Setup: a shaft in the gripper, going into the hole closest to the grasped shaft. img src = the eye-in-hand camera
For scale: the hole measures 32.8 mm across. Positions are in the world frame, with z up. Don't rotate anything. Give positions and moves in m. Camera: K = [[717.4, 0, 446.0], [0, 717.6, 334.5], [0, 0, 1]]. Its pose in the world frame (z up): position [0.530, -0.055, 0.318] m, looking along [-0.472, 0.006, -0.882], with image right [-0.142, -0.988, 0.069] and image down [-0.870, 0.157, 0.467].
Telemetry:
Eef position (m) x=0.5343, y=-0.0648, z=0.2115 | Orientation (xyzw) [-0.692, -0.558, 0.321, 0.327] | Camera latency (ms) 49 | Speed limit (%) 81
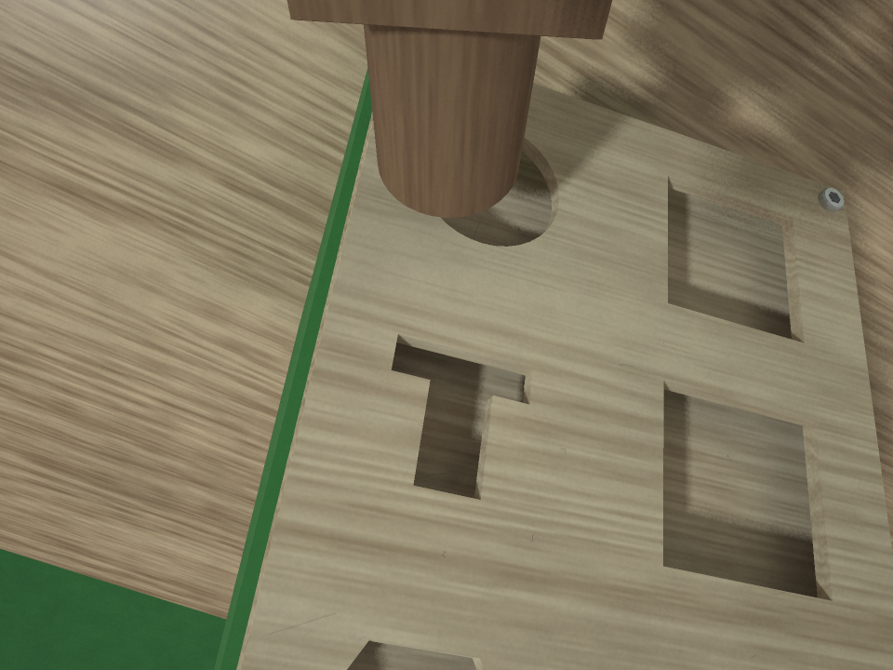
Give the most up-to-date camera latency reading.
49 ms

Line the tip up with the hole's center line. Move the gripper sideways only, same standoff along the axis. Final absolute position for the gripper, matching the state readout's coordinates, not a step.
x=0.5346, y=-0.0787, z=0.2030
